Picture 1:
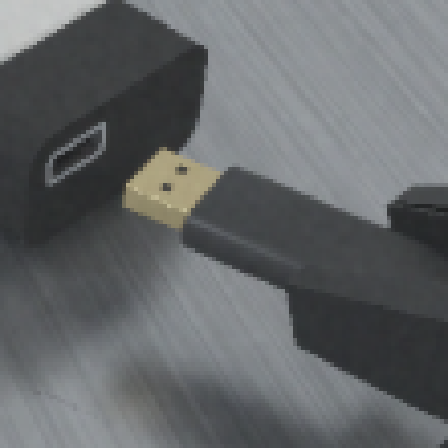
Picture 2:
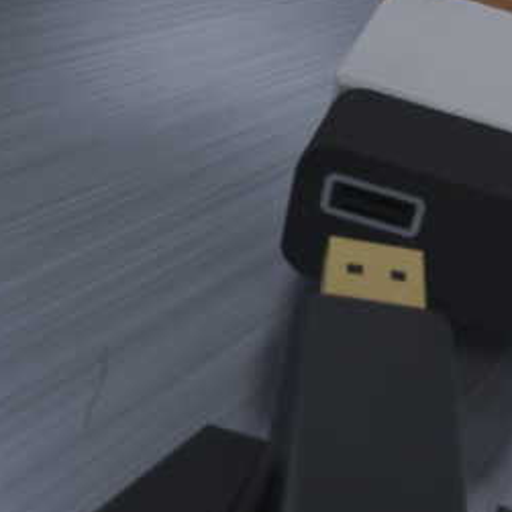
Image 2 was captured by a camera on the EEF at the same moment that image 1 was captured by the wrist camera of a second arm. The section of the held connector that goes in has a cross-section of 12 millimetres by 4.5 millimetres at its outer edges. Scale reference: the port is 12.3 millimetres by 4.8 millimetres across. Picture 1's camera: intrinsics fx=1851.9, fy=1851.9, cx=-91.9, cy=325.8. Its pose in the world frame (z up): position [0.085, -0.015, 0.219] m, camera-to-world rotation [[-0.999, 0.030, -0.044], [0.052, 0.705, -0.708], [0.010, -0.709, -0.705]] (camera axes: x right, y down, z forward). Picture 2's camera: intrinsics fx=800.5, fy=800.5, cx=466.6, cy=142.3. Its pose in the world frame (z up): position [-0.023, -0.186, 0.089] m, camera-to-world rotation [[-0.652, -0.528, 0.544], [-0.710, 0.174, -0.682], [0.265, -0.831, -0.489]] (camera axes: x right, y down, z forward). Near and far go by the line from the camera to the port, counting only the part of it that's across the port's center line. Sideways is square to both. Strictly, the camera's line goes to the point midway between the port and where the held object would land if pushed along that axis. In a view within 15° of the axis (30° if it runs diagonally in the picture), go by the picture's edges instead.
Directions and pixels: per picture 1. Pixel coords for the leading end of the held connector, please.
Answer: [142, 176]

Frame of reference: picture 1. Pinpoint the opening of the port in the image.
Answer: [76, 154]

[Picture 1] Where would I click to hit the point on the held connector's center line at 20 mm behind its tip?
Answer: [251, 223]

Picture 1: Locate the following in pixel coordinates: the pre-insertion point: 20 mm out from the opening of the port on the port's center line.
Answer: [168, 212]

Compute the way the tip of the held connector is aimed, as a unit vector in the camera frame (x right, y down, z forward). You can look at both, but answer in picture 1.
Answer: [-0.82, -0.40, 0.41]

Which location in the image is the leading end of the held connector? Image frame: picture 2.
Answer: [373, 256]

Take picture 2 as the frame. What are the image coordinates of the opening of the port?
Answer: [372, 205]

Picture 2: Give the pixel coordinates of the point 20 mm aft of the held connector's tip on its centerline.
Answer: [369, 376]

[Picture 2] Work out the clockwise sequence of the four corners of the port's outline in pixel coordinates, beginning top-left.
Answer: [333, 179], [418, 204], [410, 230], [327, 206]

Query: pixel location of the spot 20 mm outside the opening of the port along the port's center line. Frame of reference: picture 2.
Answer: [336, 296]

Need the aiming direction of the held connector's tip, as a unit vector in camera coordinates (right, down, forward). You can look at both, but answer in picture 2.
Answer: [-0.08, -0.51, 0.85]

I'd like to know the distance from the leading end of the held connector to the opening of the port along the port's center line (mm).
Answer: 12.1

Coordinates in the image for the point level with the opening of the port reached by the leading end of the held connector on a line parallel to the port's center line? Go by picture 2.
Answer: [392, 205]

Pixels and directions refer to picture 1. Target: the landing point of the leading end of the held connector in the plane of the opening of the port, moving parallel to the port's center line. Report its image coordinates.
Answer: [87, 142]

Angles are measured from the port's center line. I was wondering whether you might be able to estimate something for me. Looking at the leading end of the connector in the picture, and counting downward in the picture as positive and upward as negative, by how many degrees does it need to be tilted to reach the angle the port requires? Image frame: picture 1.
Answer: -8°

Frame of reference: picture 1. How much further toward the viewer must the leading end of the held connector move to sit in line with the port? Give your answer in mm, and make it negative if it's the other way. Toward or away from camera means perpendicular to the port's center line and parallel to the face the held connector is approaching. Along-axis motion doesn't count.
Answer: 1.1

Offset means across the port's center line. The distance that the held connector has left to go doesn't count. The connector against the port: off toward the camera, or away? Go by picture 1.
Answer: away

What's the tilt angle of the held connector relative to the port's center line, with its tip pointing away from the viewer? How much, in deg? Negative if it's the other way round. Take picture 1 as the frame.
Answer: -7

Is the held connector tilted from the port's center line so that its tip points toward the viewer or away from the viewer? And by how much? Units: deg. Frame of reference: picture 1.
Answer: 7° toward
